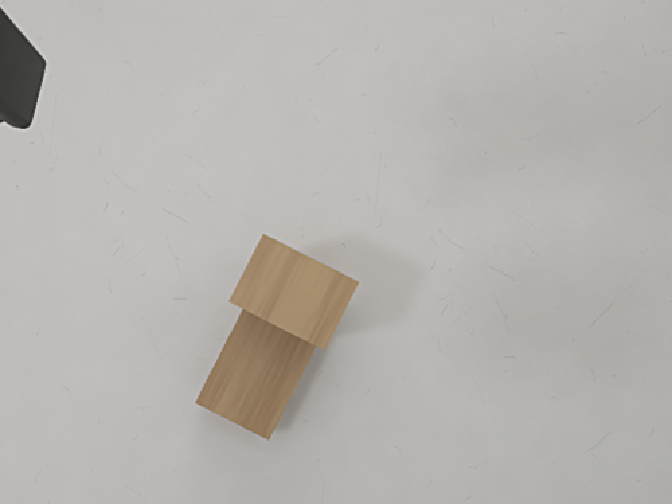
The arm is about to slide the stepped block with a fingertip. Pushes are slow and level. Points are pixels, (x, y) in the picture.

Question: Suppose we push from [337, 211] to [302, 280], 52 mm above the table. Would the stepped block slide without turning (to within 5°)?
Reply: Yes.
